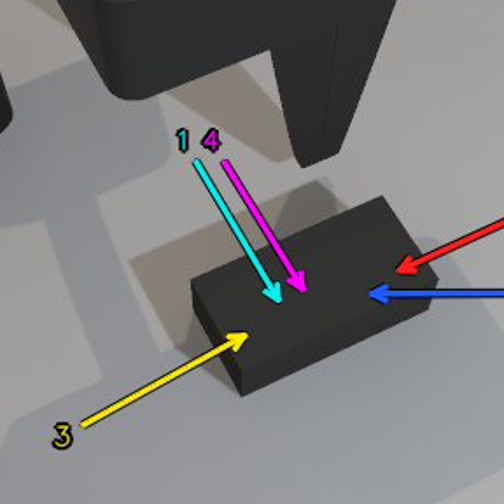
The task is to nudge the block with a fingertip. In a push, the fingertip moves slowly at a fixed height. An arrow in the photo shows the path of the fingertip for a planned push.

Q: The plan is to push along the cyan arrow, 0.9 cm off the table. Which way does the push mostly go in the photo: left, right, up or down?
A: down

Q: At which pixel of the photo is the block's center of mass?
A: [312, 295]

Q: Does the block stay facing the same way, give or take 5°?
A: No.
